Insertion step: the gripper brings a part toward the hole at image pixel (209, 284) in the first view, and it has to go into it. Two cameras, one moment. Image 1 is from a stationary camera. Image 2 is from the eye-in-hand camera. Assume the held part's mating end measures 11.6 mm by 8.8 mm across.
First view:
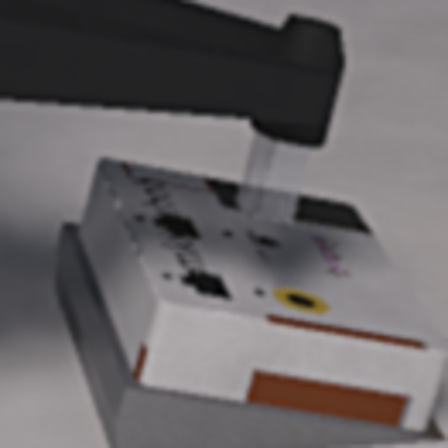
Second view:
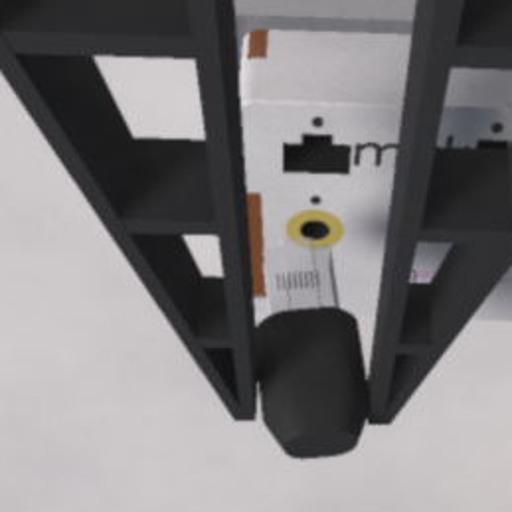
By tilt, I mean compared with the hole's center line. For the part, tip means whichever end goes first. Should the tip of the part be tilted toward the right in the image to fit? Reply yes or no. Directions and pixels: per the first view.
no
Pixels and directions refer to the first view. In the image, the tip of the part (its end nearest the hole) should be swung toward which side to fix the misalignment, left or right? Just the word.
left
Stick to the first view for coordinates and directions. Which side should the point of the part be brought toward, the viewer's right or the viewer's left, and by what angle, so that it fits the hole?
The viewer's left, 2°
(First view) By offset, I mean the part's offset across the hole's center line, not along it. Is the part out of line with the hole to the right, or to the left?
right
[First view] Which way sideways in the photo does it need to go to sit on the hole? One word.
left
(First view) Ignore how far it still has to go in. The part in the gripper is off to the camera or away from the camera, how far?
To the camera, 1 mm.
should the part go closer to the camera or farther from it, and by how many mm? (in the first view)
farther from the camera, 1 mm
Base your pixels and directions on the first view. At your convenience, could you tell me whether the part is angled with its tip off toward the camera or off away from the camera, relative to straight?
Toward
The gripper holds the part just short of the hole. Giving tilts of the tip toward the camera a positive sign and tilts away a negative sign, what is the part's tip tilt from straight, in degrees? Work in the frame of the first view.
+8°
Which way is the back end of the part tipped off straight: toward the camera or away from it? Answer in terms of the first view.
The back end is tipped away from the camera.
